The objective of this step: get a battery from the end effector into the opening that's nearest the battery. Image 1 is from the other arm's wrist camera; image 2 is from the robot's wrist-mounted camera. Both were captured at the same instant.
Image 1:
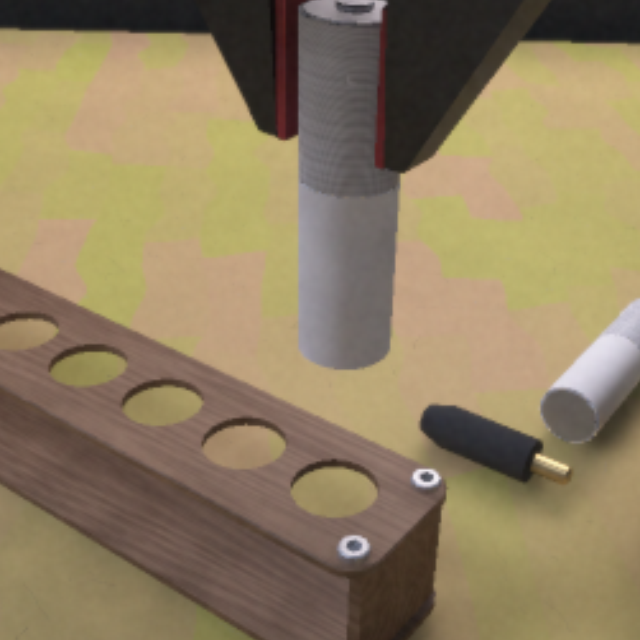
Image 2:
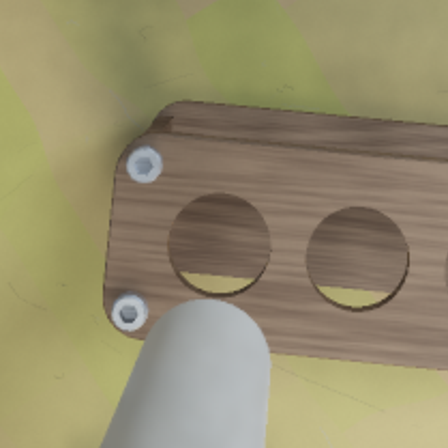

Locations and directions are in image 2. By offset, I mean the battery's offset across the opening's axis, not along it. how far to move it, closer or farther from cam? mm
closer, 4 mm
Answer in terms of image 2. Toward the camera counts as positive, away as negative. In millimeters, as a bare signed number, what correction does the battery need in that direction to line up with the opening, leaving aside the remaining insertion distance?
4
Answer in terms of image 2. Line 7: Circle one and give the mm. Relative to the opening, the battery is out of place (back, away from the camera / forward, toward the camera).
Back, away from the camera, 4 mm
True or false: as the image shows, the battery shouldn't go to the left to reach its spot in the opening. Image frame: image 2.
False
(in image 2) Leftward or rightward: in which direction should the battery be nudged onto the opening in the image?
Leftward
